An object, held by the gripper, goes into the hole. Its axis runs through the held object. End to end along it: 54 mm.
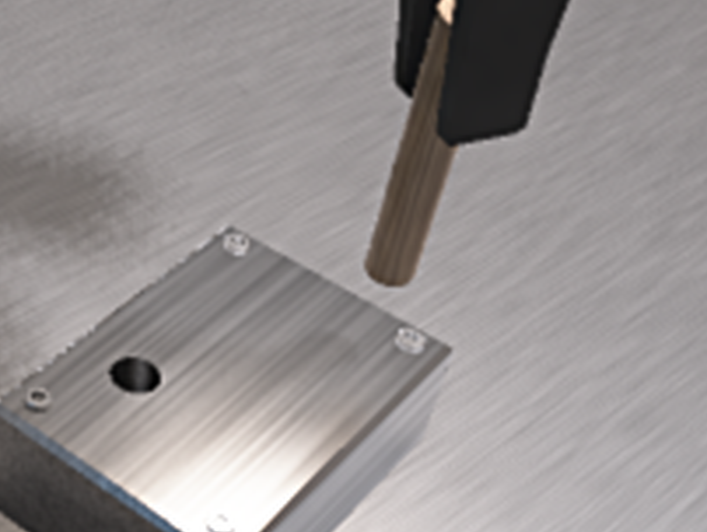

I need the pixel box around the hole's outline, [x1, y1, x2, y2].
[109, 357, 161, 394]
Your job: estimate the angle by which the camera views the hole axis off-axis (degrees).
46 deg
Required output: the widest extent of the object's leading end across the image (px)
53 px
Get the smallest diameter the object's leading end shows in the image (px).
38 px
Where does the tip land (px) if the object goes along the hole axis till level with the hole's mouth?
x=366, y=346
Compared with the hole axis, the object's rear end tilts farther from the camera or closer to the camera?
closer
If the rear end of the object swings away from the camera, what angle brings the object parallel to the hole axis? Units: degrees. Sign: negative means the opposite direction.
11
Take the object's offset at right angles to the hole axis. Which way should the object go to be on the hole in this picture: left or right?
left
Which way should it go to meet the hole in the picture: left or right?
Left
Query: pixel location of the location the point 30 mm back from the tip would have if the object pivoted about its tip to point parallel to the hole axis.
x=436, y=112
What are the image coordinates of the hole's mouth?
x=135, y=375
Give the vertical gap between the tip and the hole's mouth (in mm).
17 mm
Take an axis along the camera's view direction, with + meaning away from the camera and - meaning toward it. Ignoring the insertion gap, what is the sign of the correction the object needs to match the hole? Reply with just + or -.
-
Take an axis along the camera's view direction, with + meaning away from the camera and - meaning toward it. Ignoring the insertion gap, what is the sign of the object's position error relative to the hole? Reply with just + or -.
+
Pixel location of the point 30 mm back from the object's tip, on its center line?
x=430, y=137
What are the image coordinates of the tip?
x=389, y=267
